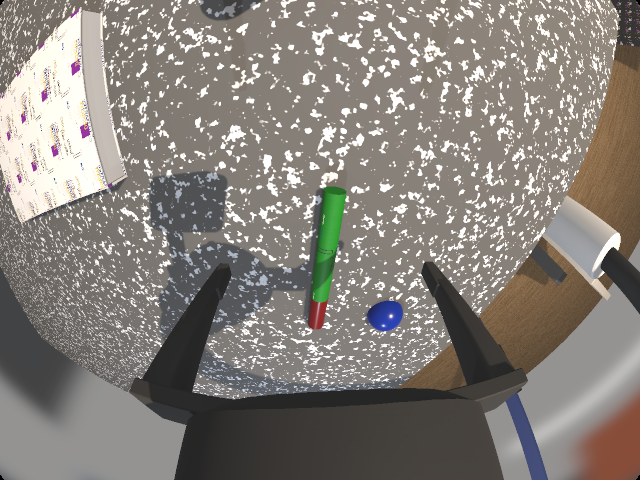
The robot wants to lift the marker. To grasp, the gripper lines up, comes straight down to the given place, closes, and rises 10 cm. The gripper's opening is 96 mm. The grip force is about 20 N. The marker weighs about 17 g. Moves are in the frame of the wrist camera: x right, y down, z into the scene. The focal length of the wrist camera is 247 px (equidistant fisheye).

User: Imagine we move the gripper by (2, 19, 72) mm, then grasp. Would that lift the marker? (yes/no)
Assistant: no

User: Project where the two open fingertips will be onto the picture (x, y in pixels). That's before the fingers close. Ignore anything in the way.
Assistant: (265, 283) and (387, 282)

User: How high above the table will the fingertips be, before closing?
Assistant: 25 mm
